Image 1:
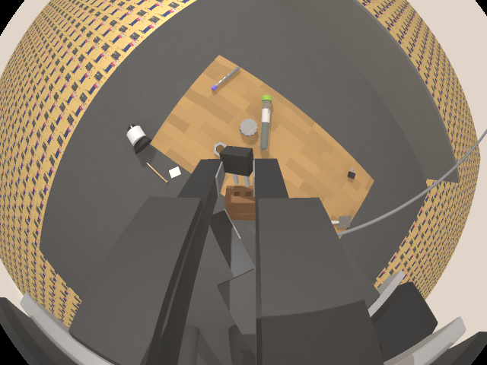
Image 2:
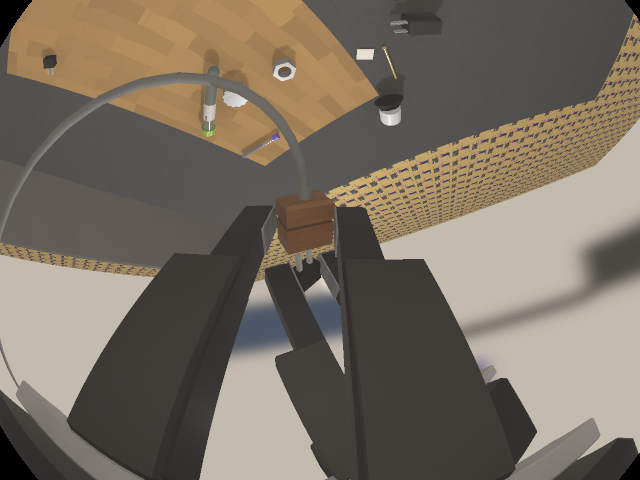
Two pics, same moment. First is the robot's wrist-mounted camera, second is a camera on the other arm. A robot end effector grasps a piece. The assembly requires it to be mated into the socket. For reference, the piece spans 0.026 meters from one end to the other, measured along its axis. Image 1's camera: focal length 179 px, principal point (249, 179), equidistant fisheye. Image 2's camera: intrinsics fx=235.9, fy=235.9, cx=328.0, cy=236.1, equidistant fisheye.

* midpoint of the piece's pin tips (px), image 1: (242, 184)
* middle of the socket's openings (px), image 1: (242, 193)
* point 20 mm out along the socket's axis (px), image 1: (240, 171)
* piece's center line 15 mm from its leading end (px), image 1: (238, 165)
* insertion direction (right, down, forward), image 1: [0.02, 0.69, 0.72]
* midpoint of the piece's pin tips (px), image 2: (303, 250)
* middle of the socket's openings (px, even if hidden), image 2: (304, 241)
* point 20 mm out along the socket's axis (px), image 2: (305, 272)
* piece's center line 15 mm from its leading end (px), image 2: (305, 270)
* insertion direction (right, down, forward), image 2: [0.05, -0.85, -0.52]
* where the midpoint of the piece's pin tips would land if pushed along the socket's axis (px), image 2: (303, 239)
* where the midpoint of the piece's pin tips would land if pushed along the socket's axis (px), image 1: (242, 191)

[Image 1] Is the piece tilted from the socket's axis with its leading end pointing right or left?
right

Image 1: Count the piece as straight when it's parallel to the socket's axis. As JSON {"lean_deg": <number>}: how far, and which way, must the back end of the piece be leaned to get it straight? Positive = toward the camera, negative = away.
{"lean_deg": 6}

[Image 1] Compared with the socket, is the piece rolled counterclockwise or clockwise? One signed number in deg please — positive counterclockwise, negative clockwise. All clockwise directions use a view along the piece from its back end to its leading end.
-22

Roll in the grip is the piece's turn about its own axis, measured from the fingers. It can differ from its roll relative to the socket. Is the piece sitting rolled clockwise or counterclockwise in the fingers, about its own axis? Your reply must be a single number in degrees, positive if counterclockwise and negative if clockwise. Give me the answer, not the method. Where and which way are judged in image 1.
-22
